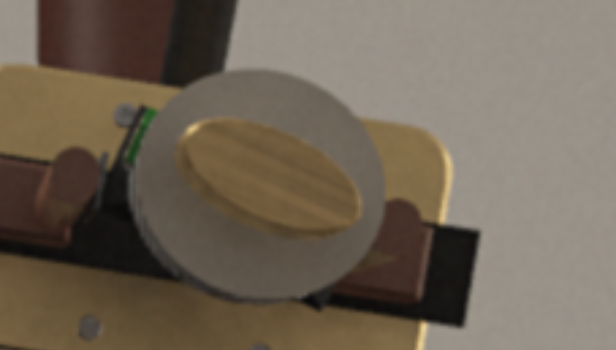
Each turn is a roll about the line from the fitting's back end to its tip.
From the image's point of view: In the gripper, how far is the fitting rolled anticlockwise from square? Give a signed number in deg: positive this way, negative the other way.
-15.7

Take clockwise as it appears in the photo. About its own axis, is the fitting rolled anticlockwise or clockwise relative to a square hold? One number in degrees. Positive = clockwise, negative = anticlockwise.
15.7

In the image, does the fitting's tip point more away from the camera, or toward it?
toward
